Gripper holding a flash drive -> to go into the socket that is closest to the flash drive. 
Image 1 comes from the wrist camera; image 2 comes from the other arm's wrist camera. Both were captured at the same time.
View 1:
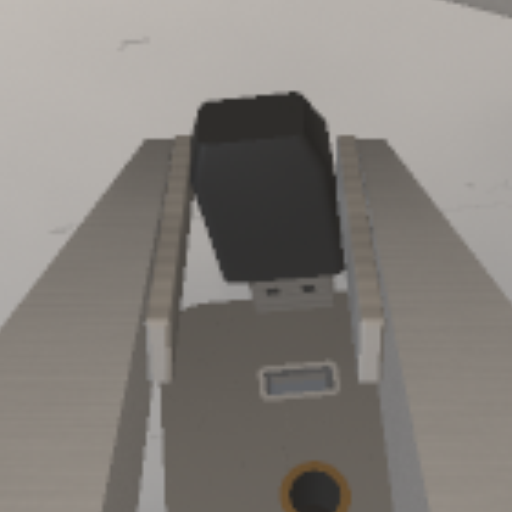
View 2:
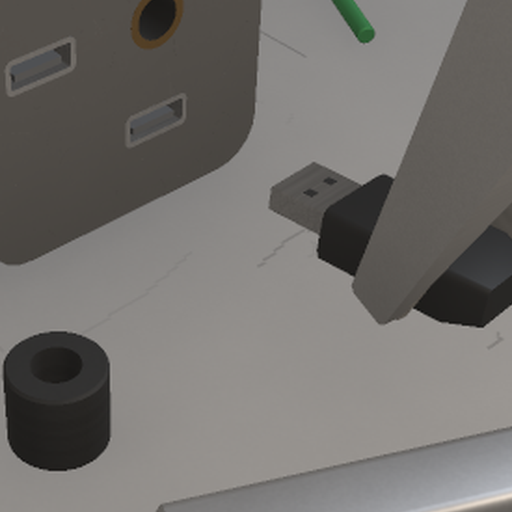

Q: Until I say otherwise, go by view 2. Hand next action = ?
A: Tilt the flash drive's rear end 6.1° toward the bottom of the picture and 6.8° to the near side, pivoting on its tip. Turn it 6.0° counterclockwise, as seen from its rear end. Move the flash drive 3.8 mm toward the bottom of the picture and 1.2 mm to the far side. Then guide it straight in.
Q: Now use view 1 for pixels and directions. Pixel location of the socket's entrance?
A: (299,380)
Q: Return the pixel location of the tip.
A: (295,297)
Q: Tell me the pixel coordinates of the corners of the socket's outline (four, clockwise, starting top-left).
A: (263,371), (331,365), (335,389), (266,395)
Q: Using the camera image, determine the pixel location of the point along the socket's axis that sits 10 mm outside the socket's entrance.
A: (300,352)
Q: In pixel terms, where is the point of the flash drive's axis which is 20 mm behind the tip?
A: (276,220)
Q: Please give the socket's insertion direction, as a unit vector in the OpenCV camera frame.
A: [0.00, 0.65, 0.76]
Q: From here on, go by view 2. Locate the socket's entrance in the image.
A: (156,120)
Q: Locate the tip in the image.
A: (290,184)
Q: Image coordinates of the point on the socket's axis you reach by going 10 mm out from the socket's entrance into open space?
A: (192,145)
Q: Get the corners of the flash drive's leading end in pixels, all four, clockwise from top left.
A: (270,186), (313,160), (310,183), (267,209)
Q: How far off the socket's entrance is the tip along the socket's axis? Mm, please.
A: 32.8 mm
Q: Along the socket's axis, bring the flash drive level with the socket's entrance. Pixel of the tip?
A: (164,100)
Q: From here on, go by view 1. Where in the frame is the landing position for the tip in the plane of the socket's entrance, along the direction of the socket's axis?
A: (291,399)
